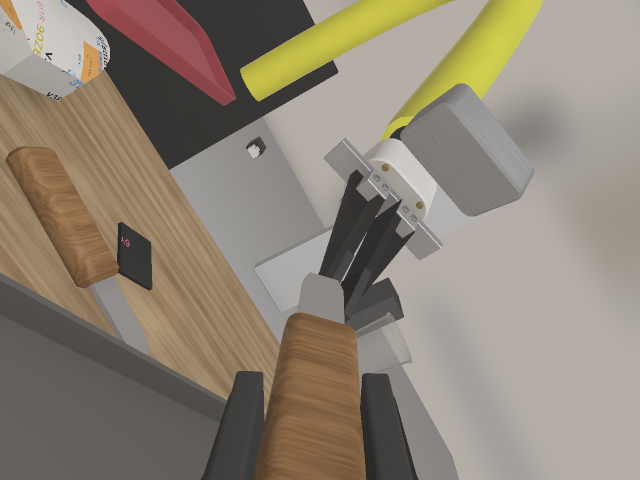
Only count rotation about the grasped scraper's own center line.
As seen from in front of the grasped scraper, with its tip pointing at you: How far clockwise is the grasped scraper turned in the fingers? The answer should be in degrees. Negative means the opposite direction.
-15.7
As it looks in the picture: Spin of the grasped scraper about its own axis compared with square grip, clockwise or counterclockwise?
Clockwise
